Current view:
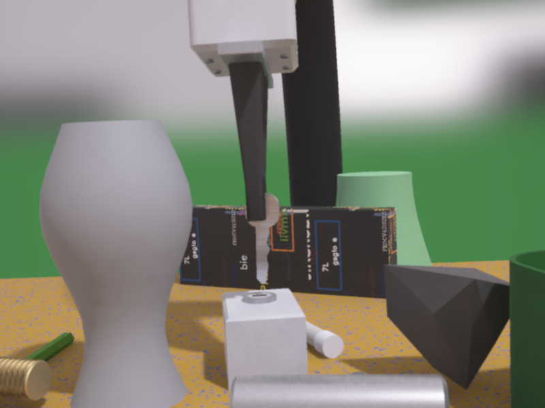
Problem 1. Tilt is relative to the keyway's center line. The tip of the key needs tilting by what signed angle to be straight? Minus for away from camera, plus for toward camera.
+10°
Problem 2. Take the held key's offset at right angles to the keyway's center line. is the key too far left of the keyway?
no
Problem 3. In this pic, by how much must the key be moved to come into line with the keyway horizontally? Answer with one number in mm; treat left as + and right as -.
+3 mm
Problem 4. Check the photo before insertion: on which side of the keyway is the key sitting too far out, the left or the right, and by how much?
The right, 3 mm
